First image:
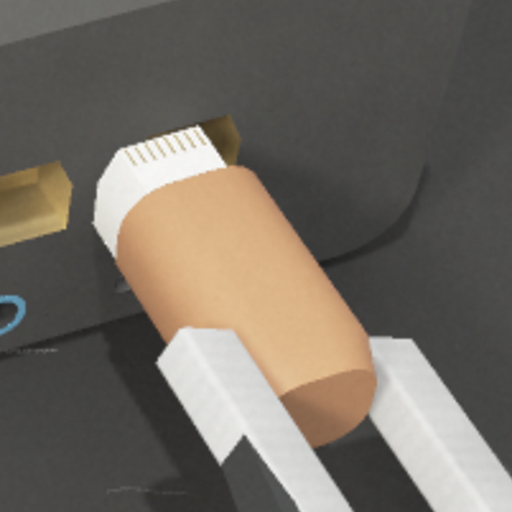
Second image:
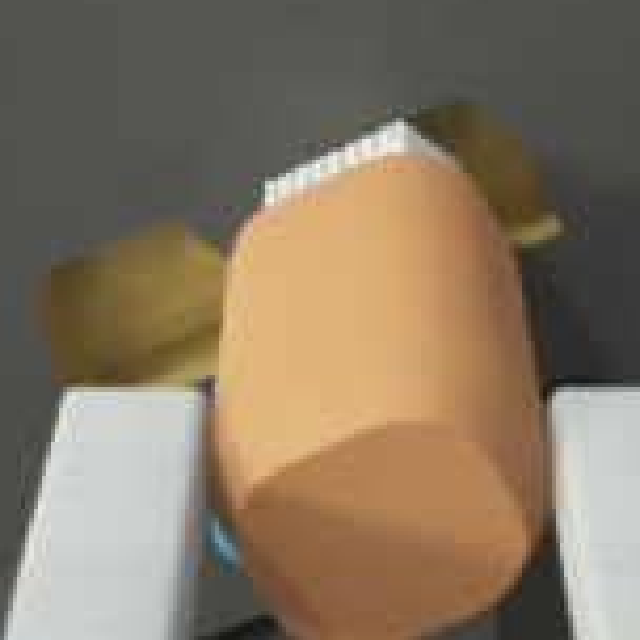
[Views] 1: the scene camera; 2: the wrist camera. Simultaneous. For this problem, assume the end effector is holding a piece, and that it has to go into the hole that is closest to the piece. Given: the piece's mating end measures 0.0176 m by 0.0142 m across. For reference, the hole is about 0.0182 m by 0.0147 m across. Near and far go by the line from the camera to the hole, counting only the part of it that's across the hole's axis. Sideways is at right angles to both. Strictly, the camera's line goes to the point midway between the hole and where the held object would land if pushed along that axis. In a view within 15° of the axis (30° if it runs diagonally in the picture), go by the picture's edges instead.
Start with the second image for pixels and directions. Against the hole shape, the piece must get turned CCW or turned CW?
CW
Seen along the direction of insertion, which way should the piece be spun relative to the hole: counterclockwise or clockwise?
It should be spun clockwise.
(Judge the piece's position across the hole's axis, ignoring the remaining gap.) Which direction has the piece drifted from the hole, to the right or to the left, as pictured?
It has drifted to the left.
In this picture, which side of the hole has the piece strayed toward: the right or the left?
It has strayed toward the left.
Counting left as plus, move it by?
-4.6 mm
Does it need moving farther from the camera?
No.
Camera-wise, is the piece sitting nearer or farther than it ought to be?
farther
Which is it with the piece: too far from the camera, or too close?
Too far from the camera, 1.5 mm.
